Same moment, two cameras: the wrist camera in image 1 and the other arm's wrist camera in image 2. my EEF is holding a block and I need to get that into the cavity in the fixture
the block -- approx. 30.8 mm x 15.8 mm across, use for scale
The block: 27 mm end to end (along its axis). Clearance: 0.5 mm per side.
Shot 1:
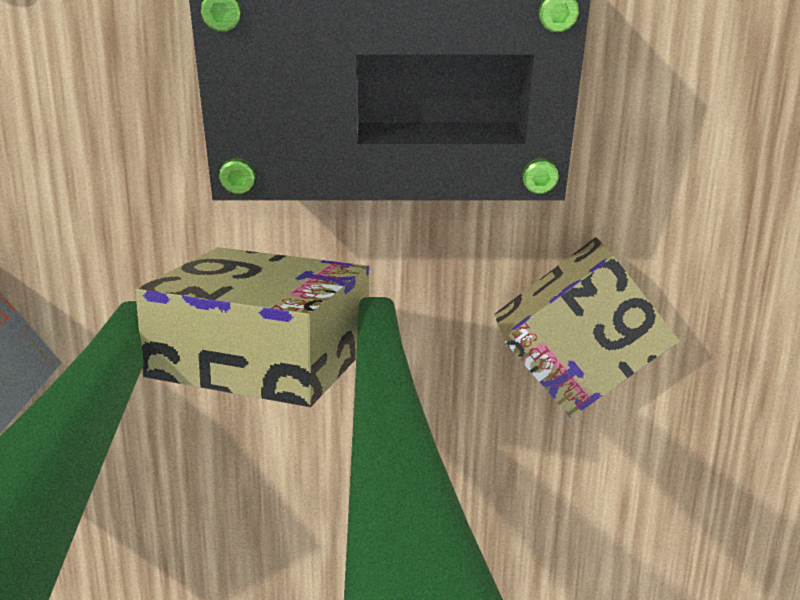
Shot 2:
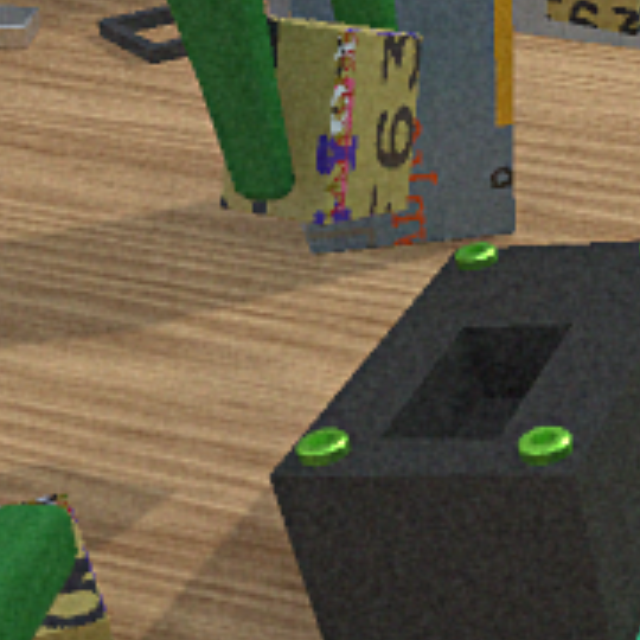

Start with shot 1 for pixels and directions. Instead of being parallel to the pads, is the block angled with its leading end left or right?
right
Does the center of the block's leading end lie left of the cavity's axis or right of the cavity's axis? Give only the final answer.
left
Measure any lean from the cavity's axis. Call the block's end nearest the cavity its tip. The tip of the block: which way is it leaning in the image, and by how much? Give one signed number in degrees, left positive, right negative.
-19.7°
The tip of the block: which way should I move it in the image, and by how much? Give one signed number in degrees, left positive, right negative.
19.7°
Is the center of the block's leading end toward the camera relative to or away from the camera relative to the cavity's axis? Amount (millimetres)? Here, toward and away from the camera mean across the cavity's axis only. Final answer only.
34 mm away
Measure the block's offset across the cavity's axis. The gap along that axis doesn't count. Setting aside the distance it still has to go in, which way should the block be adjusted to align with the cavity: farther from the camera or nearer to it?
Nearer
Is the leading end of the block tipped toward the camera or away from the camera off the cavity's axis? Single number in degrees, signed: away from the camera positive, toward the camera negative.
11.9
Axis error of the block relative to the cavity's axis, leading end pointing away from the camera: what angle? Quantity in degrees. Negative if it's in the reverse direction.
11.9
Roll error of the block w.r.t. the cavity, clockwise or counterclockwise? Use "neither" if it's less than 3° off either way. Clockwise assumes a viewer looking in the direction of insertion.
neither
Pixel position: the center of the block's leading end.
(292, 295)
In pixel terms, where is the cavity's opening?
(443, 100)
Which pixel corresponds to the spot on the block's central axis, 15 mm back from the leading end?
(255, 322)
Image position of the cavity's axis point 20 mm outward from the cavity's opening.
(451, 140)
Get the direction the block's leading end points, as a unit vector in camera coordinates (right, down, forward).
[0.32, -0.31, 0.89]
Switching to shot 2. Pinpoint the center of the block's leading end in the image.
(318, 209)
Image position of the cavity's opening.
(479, 379)
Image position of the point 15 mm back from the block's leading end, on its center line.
(326, 108)
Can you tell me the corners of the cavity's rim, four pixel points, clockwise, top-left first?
(463, 327), (571, 324), (498, 438), (378, 439)
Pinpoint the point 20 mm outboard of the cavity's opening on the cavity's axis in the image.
(446, 243)
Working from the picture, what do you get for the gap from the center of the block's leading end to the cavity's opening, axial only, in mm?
14
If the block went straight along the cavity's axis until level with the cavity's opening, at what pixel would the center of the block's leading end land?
(342, 295)
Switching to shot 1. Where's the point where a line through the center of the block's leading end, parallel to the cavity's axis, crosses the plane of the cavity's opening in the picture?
(298, 259)
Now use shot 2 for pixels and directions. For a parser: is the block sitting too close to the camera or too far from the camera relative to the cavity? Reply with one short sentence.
It is too far from the camera.
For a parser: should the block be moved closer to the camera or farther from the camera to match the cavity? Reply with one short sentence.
It should be moved closer to the camera.
